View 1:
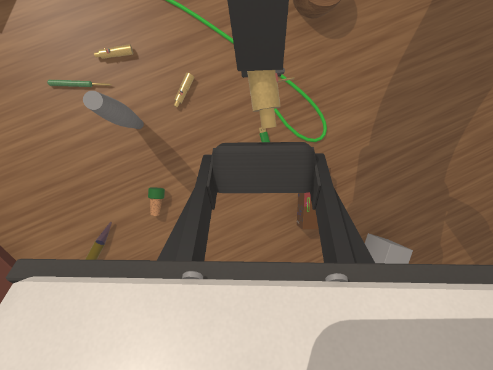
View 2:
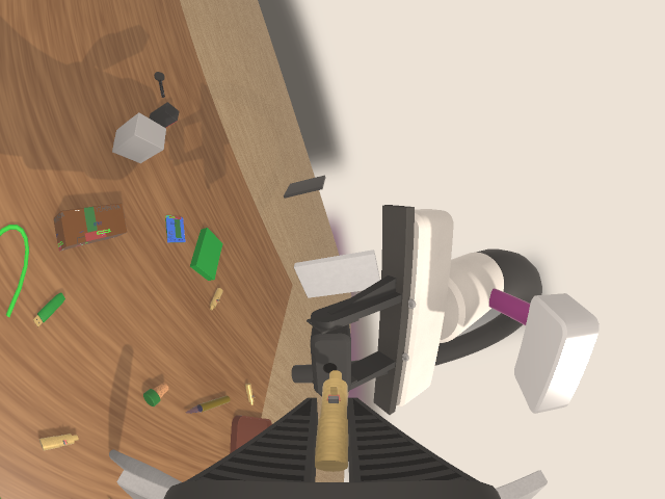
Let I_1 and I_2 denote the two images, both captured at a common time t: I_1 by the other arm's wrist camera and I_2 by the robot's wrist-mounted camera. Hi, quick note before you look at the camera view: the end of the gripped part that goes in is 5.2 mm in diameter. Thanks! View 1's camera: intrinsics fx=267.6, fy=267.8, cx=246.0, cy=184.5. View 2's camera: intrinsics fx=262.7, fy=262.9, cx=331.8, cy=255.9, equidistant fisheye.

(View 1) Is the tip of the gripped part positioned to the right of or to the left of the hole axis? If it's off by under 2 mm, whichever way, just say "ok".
ok
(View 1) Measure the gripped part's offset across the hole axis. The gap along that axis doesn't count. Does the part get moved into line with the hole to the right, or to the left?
left
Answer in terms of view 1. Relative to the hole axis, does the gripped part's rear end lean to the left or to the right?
Left
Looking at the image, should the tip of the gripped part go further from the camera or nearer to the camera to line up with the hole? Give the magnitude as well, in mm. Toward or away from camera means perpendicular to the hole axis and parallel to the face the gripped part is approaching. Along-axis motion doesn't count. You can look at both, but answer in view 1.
Further, 2 mm
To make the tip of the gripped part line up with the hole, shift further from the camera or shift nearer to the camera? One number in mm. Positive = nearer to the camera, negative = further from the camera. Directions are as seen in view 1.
-2
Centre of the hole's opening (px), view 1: [265, 143]
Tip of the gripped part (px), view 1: [269, 127]
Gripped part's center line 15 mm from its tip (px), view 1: [263, 83]
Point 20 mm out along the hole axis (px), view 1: [265, 85]
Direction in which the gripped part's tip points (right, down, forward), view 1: [0.15, 0.97, 0.19]
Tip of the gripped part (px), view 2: [335, 374]
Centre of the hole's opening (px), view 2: [329, 368]
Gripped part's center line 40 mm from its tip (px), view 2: [331, 463]
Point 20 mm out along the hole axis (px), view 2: [329, 401]
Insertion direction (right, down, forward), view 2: [0.00, -0.26, 0.97]
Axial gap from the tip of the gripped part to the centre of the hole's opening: 6 mm
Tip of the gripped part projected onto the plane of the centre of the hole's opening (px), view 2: [335, 365]
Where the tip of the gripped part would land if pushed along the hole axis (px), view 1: [269, 144]
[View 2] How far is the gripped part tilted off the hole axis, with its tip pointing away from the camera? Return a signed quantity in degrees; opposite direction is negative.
-8
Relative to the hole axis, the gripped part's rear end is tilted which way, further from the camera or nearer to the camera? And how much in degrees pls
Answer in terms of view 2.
Further, 8 degrees
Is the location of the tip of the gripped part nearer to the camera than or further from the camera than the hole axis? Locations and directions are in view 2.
Nearer
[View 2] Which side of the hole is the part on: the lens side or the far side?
the lens side
